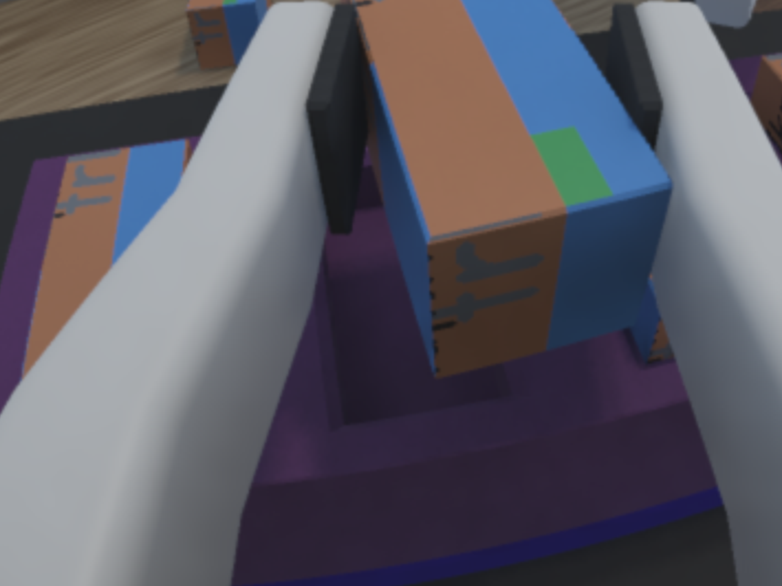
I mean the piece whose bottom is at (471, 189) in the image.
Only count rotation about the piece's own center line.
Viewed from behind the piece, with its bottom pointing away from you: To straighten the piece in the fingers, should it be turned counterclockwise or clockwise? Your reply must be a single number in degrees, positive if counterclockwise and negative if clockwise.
-17.1
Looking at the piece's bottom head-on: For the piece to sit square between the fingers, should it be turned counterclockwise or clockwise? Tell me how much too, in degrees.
counterclockwise, 17.1 degrees
